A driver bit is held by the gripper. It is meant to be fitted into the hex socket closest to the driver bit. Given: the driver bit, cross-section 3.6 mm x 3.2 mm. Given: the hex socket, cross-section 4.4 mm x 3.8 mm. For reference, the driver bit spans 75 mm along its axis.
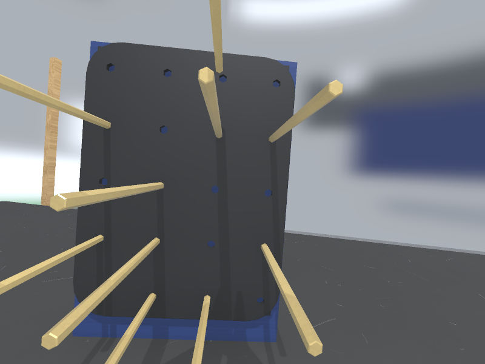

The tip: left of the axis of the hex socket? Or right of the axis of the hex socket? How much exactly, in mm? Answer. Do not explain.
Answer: Left, 1.4 mm
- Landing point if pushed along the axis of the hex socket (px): [220, 82]
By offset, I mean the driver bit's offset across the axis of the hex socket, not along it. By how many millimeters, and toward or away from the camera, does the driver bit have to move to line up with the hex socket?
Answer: 2.3 mm away from the camera.
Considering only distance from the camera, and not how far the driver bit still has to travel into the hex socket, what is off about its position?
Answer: It is too close to the camera
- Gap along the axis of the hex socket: 15.3 mm
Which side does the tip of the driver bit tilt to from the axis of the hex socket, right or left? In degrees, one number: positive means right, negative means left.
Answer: 0
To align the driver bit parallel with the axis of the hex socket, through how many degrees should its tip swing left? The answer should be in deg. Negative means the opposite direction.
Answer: 0
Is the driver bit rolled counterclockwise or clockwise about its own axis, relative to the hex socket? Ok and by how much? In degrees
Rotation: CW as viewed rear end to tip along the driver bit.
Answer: Hard to tell from this view: somewhere between 12° clockwise and 21° counterclockwise. A closer look or another angle would help.
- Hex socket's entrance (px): [222, 78]
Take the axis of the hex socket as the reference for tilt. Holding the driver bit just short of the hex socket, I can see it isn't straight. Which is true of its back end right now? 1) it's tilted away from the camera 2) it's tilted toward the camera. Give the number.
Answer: 1
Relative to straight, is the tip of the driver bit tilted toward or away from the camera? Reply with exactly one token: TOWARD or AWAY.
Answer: TOWARD
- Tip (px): [219, 69]
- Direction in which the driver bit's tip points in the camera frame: [-0.06, 0.03, 1.00]
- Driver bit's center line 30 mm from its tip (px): [216, 21]
